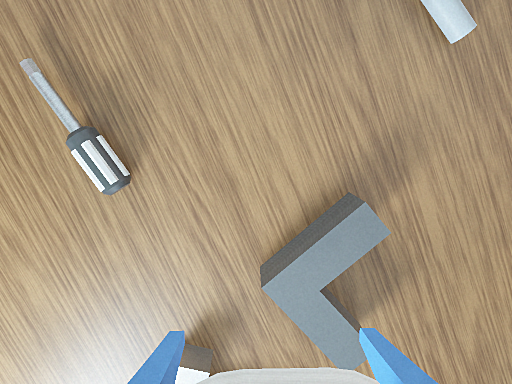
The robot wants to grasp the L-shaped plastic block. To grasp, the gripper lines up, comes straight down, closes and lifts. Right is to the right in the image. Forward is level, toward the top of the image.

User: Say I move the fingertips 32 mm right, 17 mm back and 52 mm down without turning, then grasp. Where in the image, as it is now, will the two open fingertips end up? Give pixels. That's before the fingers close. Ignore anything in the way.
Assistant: (251, 309) and (379, 308)

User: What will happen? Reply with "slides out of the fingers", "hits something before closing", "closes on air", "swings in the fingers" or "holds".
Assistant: closes on air

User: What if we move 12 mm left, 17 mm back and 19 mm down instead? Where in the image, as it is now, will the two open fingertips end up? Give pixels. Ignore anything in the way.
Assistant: (169, 343) and (323, 340)

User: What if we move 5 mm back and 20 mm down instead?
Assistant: (192, 320) and (346, 318)
